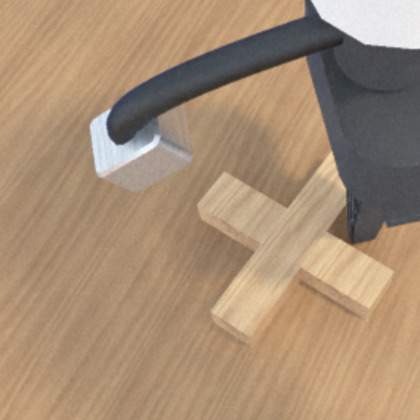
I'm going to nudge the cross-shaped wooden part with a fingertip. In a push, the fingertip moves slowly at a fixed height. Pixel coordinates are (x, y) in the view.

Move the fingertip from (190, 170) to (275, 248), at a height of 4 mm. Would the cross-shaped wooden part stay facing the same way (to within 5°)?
No.
